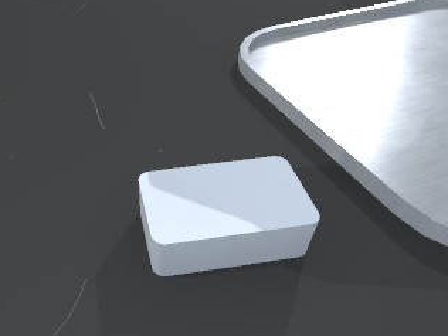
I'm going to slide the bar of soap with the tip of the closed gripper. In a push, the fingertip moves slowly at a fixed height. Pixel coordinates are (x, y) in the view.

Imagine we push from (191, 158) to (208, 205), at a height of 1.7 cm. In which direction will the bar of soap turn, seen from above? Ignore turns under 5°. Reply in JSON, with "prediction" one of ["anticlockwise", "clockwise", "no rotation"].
{"prediction": "anticlockwise"}
